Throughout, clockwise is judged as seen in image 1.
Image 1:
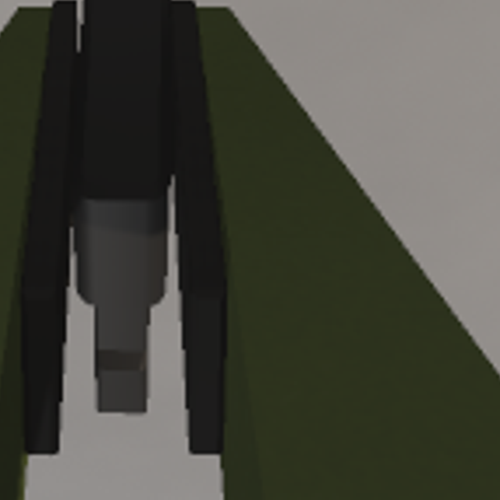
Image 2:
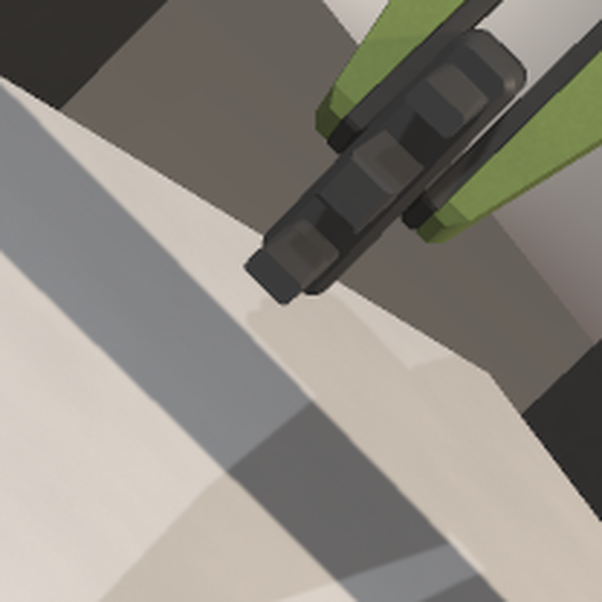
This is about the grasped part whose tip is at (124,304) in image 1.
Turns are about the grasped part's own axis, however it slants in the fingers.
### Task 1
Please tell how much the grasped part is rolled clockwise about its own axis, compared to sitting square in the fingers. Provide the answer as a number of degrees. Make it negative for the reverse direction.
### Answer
2
